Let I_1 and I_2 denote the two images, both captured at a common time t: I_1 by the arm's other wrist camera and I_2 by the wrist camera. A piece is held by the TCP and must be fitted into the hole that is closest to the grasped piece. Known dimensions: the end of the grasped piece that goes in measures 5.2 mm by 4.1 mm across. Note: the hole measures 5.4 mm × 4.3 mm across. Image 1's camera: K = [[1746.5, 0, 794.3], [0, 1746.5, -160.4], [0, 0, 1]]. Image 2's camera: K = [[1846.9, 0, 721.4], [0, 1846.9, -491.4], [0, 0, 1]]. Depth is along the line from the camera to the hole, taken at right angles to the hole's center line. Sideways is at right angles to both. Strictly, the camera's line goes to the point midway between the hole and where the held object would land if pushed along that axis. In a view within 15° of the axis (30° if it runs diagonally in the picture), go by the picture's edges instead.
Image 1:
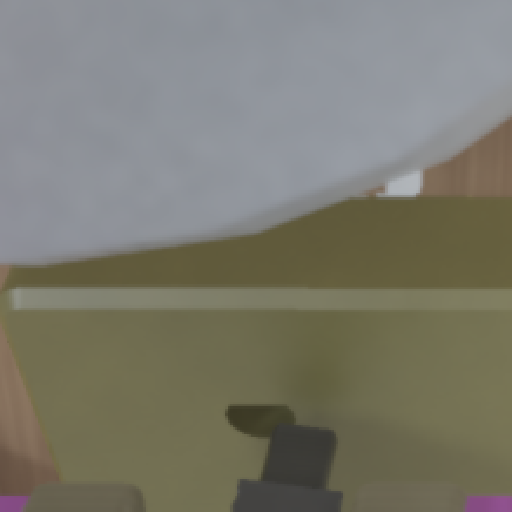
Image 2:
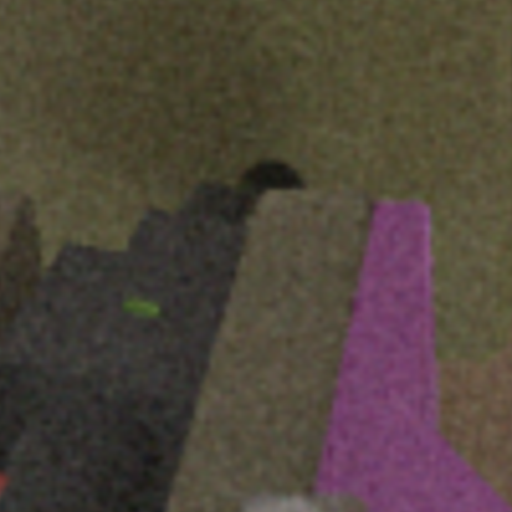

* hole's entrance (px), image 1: (260, 417)

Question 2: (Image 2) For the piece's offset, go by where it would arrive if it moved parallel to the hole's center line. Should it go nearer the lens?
Yes

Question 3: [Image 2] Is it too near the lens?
No
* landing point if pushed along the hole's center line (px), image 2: (219, 198)
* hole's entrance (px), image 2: (271, 194)
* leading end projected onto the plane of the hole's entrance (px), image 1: (310, 414)
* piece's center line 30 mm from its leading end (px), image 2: (85, 459)
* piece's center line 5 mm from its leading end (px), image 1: (291, 493)
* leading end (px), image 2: (212, 211)
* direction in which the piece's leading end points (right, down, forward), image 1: [-0.02, -0.59, 0.81]

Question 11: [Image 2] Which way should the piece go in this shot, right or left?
It should go right.

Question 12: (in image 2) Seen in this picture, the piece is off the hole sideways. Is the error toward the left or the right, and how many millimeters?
Toward the left, 3.4 mm
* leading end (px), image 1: (304, 436)

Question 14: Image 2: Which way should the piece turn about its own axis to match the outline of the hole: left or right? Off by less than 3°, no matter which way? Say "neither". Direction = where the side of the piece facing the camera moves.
left
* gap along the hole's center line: 2.1 mm

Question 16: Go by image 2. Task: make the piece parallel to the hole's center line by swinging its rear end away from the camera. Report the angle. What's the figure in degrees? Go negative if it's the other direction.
0

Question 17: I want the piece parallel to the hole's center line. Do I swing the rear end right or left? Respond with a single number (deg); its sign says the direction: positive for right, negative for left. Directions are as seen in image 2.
0

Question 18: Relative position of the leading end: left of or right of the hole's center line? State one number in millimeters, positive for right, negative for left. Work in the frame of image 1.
+3.7

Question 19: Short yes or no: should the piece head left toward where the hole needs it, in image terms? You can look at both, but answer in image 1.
Yes
